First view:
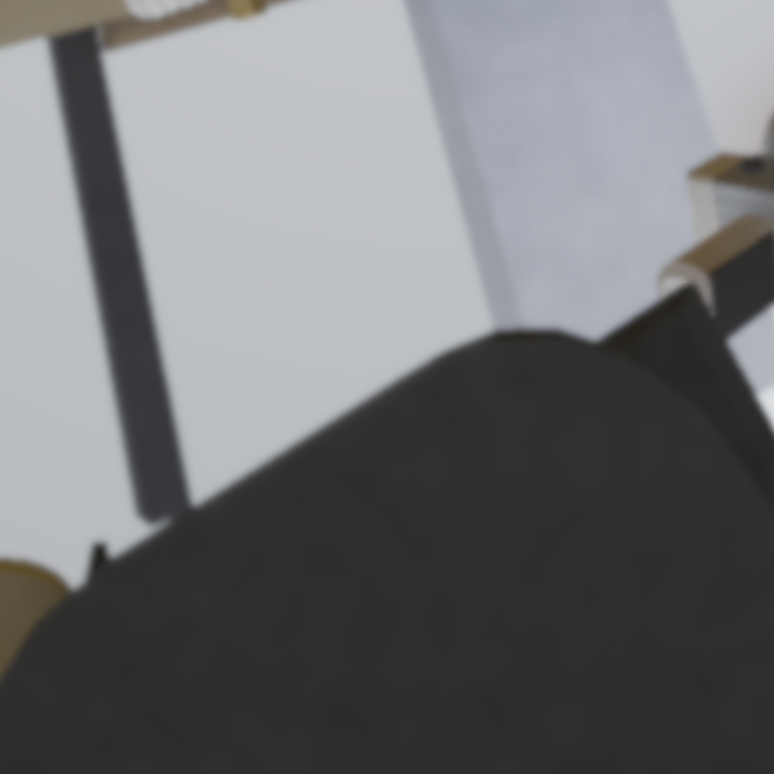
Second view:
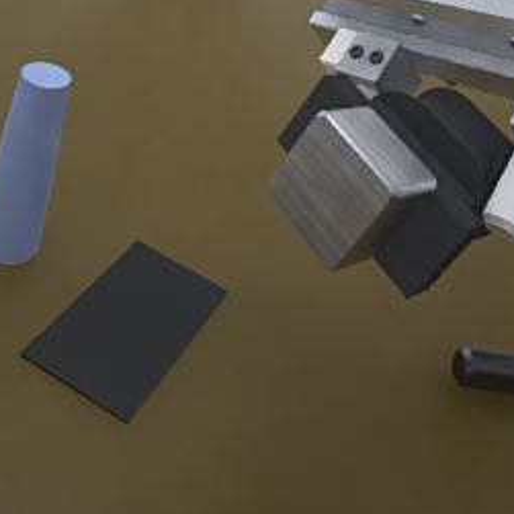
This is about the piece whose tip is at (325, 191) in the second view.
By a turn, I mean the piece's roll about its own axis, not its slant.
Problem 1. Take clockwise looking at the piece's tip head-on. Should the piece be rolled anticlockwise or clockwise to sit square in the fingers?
Anticlockwise
